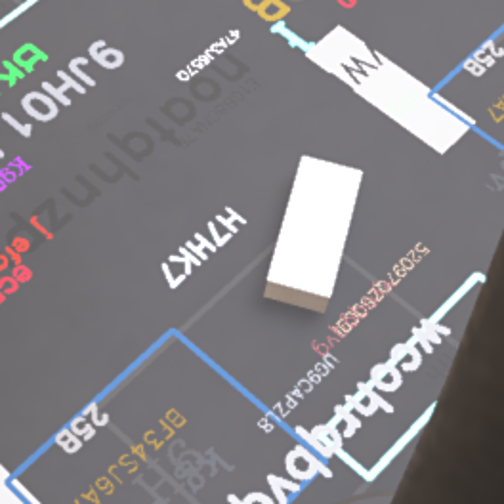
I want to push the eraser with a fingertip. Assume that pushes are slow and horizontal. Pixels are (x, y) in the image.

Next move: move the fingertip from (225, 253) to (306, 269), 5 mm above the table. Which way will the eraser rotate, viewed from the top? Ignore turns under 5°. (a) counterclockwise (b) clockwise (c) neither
a

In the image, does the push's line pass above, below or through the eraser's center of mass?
Below it

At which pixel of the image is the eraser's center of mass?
(313, 233)

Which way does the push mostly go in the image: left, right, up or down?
right
